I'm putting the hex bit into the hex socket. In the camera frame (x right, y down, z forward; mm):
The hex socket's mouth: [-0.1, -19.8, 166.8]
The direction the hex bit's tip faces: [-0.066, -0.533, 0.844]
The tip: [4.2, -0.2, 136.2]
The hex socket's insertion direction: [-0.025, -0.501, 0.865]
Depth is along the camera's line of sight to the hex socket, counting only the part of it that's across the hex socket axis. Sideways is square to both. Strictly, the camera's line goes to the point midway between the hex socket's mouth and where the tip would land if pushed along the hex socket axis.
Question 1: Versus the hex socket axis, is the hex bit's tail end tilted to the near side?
no
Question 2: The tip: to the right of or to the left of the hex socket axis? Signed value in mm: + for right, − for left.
3
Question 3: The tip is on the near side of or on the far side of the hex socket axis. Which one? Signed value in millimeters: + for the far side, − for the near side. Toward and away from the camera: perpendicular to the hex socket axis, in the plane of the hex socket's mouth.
2
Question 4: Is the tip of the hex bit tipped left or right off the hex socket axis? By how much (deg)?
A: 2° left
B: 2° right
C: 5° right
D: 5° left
A
